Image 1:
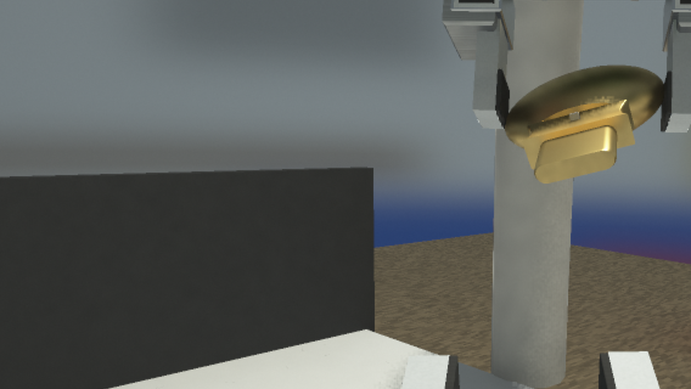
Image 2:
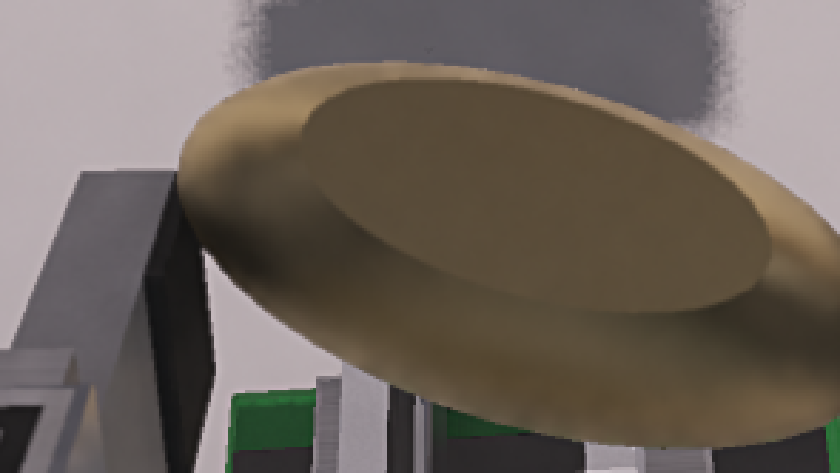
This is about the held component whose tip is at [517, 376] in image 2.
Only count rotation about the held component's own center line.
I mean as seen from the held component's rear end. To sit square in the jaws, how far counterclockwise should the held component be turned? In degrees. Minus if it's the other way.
17

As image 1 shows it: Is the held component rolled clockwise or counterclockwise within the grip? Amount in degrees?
Counterclockwise, 17°

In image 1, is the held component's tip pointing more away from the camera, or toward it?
Toward

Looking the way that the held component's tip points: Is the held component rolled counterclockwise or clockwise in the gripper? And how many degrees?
Clockwise, 17°

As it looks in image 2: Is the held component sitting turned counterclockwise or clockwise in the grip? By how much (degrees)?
Clockwise, 17°
